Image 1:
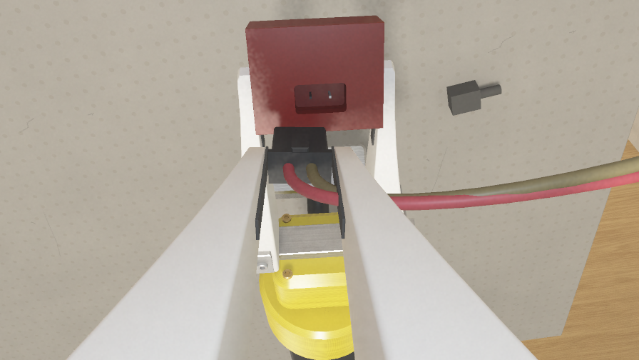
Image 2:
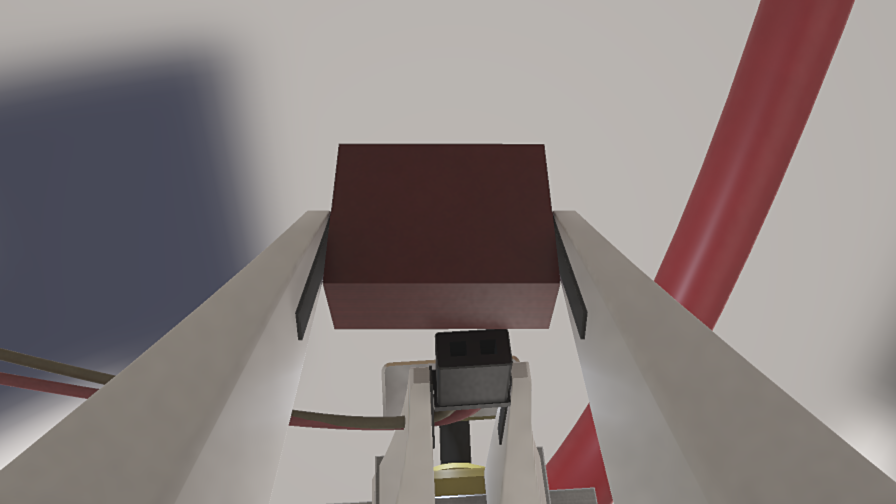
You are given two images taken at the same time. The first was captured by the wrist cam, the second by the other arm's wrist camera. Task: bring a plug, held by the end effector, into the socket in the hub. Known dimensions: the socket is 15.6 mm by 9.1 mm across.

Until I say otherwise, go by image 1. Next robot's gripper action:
Roll the plug 4° anticlockwise, as seen from its rear end. Move the plug 0.72 cm to the right and 0.91 cm toward the viewer. Then guide it straight in.

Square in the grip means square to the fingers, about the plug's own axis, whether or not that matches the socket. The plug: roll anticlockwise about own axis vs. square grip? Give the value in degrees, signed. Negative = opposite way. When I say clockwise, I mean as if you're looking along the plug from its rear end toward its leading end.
-1

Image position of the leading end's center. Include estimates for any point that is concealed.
[299, 140]

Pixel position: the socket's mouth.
[320, 98]

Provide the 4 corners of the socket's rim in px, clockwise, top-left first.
[293, 85], [345, 82], [346, 111], [295, 114]

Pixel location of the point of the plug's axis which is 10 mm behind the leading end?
[299, 154]

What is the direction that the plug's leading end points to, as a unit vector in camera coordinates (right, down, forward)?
[-0.04, -0.45, 0.89]

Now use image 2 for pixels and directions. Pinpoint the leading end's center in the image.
[473, 347]

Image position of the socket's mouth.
[438, 281]

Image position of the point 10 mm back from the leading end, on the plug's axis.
[471, 371]

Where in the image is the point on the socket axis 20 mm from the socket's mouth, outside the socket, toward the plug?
[438, 331]

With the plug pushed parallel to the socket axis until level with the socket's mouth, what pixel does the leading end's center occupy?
[475, 323]

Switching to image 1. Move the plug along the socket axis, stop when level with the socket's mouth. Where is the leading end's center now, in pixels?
[299, 129]

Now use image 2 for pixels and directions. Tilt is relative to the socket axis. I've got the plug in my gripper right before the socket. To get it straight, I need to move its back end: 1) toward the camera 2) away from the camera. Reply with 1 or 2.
2

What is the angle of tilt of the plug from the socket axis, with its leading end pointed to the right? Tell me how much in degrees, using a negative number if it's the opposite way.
0
